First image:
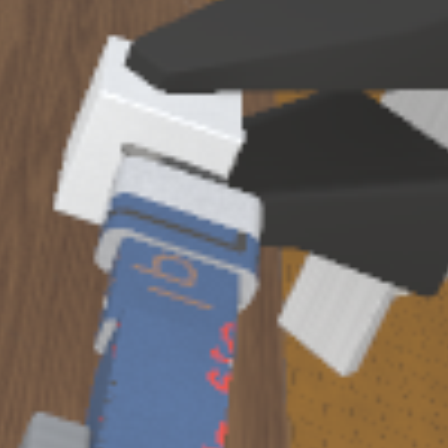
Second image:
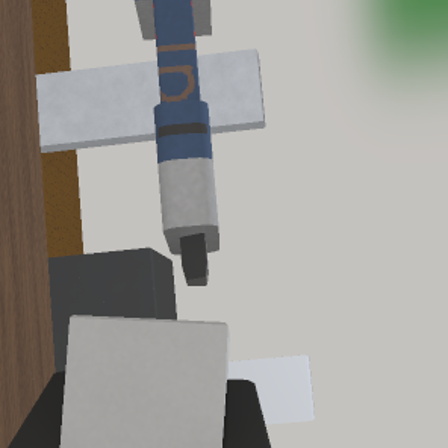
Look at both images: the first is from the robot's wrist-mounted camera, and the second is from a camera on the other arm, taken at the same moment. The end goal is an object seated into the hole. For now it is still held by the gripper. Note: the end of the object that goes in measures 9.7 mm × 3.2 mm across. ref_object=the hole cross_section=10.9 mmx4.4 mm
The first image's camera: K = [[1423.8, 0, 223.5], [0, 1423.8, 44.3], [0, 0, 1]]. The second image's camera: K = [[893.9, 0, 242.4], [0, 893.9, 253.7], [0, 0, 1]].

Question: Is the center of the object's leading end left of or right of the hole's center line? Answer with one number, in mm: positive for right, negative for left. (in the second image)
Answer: 3
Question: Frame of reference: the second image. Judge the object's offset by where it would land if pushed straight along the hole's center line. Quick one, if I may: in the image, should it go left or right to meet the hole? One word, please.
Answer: left
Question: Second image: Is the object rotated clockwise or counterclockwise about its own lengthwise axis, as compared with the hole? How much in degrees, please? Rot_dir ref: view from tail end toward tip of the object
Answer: Counterclockwise, 1 degree
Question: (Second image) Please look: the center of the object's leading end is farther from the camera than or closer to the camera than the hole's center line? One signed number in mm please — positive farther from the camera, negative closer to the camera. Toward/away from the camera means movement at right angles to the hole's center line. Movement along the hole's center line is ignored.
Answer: -4
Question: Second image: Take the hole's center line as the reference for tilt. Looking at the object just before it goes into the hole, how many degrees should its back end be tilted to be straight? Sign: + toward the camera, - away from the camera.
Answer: +2°
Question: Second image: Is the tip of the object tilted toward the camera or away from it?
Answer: toward
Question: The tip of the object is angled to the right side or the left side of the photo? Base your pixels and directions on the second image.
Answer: It is angled to the right side.
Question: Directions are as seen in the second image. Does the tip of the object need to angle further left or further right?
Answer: Further left
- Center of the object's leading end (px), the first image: (190, 172)
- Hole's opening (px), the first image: (156, 167)
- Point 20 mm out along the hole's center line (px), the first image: (151, 241)
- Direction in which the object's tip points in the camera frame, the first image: [0.06, -0.48, 0.88]
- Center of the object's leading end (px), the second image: (196, 282)
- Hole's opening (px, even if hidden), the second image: (169, 324)
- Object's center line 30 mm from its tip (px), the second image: (178, 58)
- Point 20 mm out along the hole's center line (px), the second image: (178, 174)
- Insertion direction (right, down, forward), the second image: [-0.05, 0.99, -0.15]
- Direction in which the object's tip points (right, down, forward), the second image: [0.09, 0.98, -0.17]
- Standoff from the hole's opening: 5 mm
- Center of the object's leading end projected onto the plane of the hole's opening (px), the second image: (194, 323)
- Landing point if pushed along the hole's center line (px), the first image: (190, 155)
